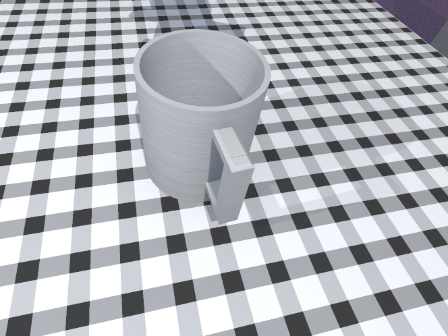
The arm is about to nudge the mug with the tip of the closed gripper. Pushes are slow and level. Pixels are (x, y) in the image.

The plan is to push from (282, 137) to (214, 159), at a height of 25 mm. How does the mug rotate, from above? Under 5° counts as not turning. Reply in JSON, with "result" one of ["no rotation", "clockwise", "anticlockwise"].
{"result": "clockwise"}

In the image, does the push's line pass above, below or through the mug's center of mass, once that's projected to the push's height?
Below it

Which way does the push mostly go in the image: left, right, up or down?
left
